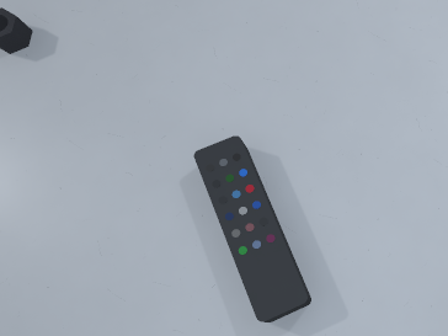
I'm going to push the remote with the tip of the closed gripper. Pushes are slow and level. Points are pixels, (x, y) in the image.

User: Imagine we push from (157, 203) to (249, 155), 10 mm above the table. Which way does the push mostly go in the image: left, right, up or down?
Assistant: right

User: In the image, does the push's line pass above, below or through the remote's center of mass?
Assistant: Above it

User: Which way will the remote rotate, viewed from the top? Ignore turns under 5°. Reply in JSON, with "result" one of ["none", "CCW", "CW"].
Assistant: {"result": "CW"}
